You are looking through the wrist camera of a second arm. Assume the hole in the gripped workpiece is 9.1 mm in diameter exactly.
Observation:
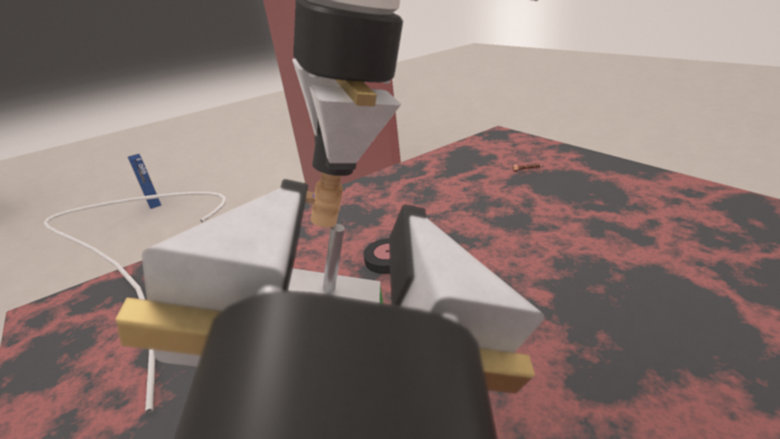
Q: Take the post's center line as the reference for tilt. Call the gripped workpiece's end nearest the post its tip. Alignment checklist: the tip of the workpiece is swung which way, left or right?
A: left
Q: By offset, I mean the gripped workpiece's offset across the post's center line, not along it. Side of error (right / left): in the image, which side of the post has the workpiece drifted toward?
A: Left
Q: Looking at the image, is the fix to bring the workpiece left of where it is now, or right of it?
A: The fix is to bring it right.
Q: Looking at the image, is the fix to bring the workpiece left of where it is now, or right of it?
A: The fix is to bring it right.
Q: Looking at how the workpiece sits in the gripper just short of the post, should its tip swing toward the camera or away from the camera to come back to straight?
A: Its tip should swing 4° away from the camera.
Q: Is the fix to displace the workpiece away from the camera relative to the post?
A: No
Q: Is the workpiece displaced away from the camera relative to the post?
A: Yes
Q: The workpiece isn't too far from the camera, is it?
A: Yes, it is.
